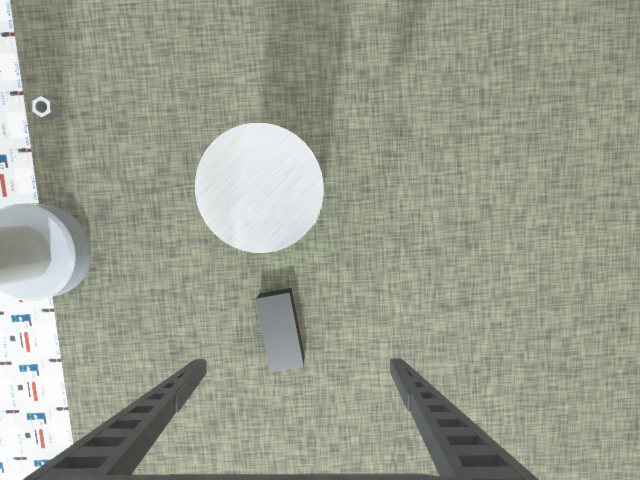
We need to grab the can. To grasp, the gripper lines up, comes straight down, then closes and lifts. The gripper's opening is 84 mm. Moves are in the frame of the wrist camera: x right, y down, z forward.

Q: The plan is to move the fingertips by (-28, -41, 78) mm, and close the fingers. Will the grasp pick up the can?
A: No.
